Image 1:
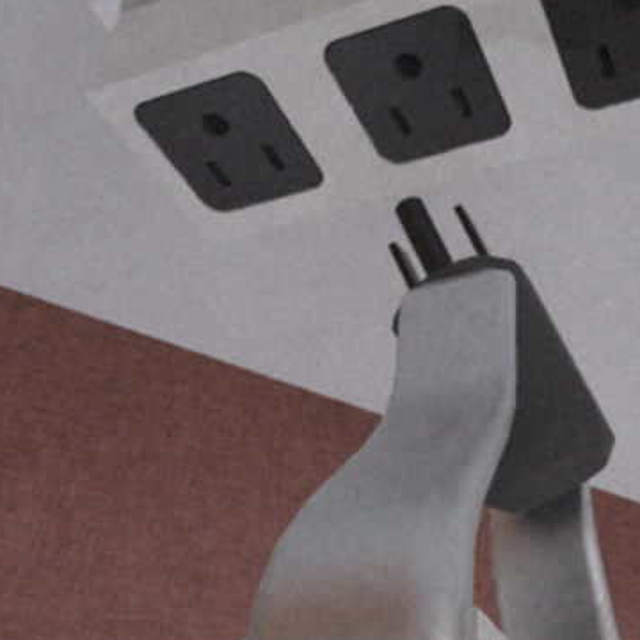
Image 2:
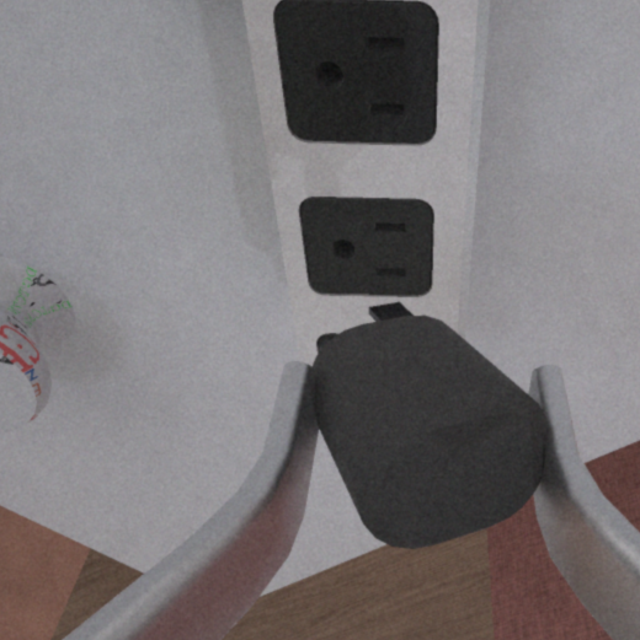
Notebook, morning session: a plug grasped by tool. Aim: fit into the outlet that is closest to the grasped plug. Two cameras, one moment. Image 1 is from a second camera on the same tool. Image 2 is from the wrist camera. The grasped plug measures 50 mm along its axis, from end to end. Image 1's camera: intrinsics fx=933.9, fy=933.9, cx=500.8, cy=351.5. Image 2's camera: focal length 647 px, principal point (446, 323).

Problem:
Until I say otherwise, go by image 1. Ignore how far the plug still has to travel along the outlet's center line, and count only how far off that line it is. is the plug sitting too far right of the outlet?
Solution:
yes
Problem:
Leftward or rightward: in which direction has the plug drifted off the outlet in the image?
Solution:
Rightward
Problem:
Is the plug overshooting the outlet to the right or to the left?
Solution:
right
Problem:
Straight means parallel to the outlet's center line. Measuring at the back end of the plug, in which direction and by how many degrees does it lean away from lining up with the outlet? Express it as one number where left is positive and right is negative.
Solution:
-27.1°
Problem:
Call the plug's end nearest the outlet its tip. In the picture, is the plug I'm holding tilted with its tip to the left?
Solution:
Yes
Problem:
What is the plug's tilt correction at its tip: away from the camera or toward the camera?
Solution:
The tip needs 11.6° away from the camera.
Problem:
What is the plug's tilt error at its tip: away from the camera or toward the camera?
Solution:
The tip is off by 11.6° toward the camera.
